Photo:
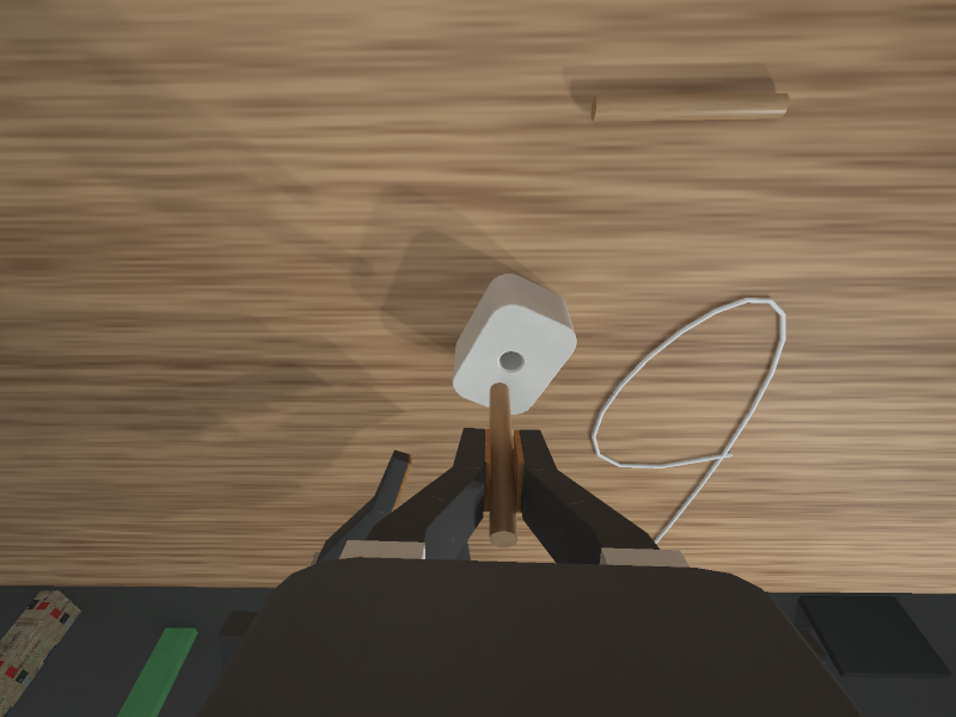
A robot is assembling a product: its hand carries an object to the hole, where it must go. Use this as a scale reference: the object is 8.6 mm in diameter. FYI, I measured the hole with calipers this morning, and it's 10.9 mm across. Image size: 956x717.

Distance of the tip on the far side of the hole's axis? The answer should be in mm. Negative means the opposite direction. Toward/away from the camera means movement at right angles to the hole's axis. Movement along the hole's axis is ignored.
1

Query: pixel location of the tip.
[499, 390]

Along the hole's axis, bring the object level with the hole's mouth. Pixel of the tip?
[498, 363]

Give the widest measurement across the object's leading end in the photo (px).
20

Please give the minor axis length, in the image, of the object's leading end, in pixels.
15

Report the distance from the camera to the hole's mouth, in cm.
20.8 cm

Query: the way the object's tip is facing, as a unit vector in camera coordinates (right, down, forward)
[0.02, -0.57, 0.82]

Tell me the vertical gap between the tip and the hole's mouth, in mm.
20

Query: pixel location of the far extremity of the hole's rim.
[511, 371]
